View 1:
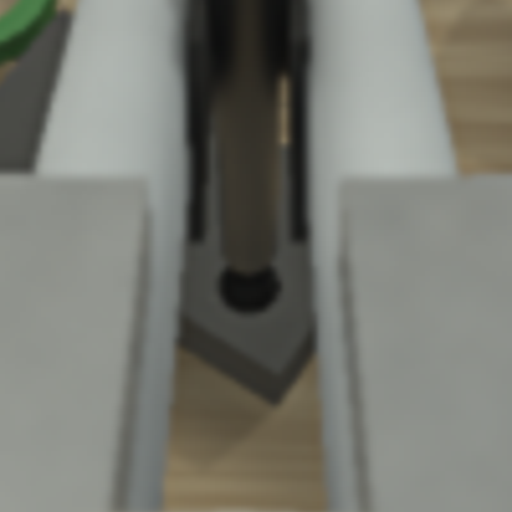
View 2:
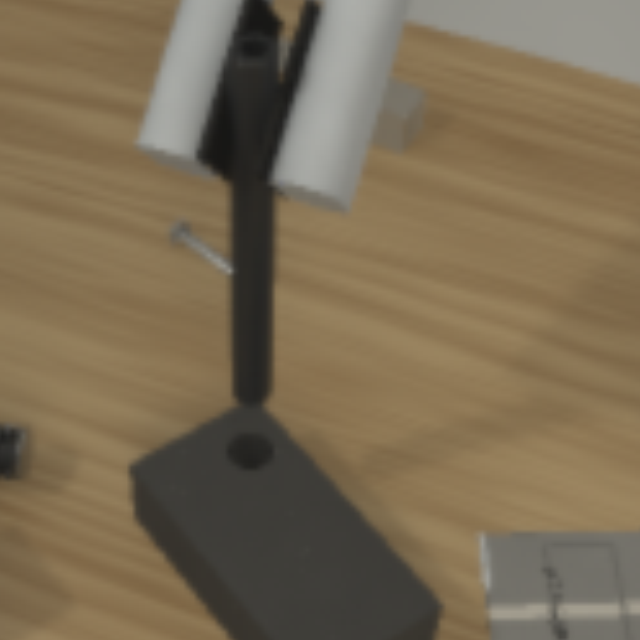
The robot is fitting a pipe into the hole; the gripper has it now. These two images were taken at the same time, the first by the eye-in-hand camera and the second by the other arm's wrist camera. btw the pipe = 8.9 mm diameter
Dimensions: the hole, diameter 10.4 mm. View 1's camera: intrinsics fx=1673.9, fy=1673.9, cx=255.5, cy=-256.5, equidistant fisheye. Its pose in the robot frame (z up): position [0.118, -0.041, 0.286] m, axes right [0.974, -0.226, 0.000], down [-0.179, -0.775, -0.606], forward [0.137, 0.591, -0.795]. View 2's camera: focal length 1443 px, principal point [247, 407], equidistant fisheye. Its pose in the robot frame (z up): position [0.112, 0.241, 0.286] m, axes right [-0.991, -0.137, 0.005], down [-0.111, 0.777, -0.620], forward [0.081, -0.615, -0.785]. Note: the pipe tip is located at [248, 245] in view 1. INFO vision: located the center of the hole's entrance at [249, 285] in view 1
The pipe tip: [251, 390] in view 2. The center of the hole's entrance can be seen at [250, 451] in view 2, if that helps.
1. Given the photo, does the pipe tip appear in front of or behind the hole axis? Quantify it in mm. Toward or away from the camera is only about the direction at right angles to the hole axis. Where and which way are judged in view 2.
0.7 mm behind
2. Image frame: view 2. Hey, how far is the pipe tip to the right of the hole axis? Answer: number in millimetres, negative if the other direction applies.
0.2
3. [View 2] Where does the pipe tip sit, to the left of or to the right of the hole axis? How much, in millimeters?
0.2 mm right
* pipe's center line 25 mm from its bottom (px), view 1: [248, 184]
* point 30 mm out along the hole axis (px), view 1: [248, 221]
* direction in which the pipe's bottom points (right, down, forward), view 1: [0.00, 0.61, 0.79]
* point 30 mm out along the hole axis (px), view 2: [251, 366]
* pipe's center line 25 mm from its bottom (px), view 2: [252, 313]
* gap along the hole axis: 21.1 mm
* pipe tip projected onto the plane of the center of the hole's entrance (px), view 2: [251, 448]
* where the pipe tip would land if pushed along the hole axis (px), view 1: [249, 289]
